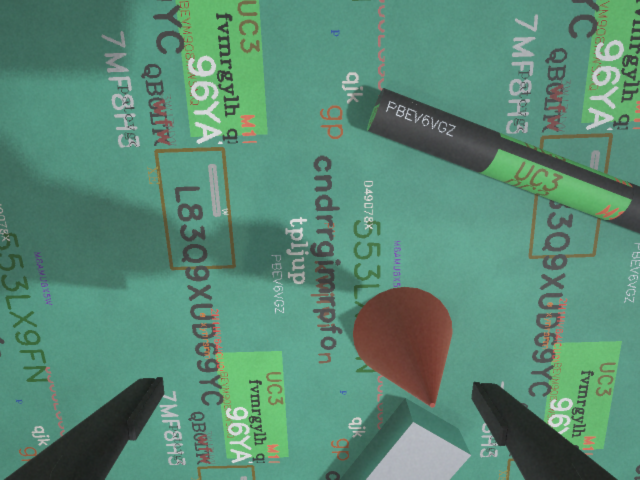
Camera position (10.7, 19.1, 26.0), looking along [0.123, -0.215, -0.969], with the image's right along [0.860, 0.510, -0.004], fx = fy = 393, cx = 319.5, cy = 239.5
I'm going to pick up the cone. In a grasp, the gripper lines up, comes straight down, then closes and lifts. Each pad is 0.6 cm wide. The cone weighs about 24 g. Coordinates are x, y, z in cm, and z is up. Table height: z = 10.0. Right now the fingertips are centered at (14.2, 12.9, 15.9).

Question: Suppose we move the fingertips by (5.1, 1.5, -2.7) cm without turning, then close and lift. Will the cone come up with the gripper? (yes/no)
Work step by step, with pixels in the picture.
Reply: Open fingertips: (335, 372) and (580, 376)
Their height above the table: 3.1 cm
Way in: clear.
The fingers overlap it by 1.8 cm from their tips.
Width at the pads: 1.6 cm
Once gripped, the pads press on it about 25° from head-on.
Weight: about 24 g
Center of mass: (408, 348), 0.0 cm horizontally from the middle of where it's gripped
The pads can hold that.
Answer: yes

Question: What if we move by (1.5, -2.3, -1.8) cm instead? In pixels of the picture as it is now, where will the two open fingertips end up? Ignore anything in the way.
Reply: (193, 422) and (447, 426)
